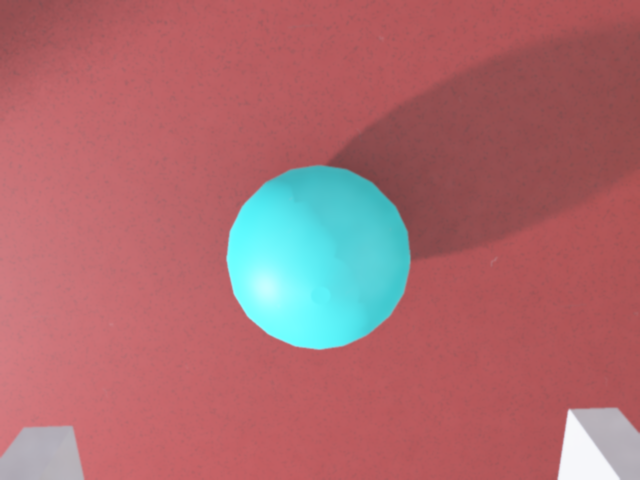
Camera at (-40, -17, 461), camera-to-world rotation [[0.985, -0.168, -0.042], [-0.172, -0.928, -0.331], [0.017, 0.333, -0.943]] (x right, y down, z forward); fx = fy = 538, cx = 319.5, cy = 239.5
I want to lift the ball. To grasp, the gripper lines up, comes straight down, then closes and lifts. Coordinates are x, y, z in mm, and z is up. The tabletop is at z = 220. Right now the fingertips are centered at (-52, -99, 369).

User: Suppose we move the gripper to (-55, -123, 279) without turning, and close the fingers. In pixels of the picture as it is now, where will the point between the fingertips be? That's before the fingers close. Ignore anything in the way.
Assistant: (320, 346)

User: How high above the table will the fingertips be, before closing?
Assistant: 59 mm

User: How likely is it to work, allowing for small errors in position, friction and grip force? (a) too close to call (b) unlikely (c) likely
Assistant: b

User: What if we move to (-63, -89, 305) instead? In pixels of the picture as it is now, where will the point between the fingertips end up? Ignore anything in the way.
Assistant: (279, 298)

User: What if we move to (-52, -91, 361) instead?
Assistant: (315, 406)

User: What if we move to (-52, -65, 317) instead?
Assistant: (298, 234)
